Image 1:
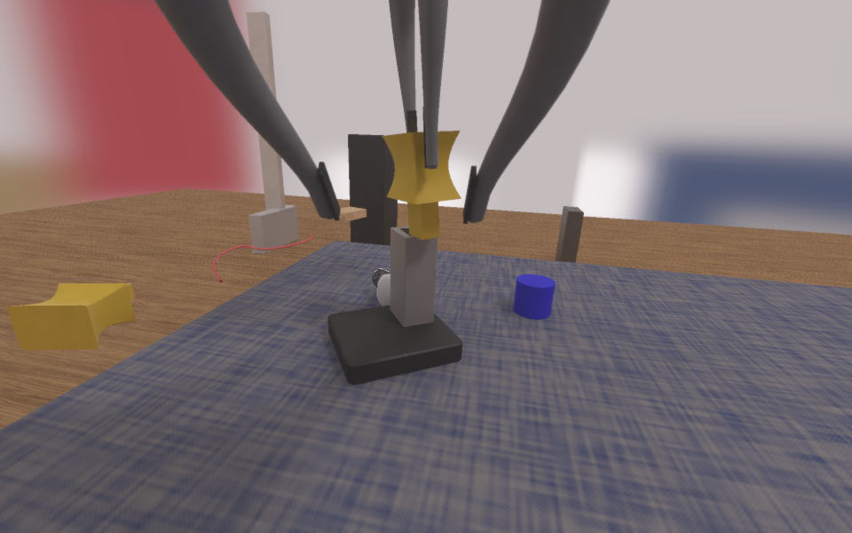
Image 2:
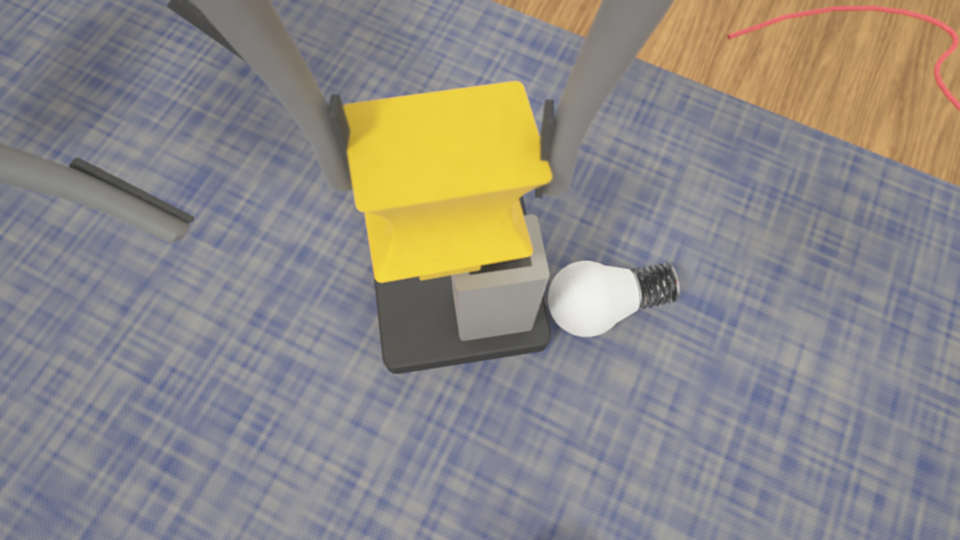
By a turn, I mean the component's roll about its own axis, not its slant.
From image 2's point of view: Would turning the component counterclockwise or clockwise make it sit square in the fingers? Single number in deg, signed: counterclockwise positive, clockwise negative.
-14
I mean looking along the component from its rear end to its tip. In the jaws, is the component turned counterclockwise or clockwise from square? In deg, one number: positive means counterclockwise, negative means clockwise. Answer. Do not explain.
14
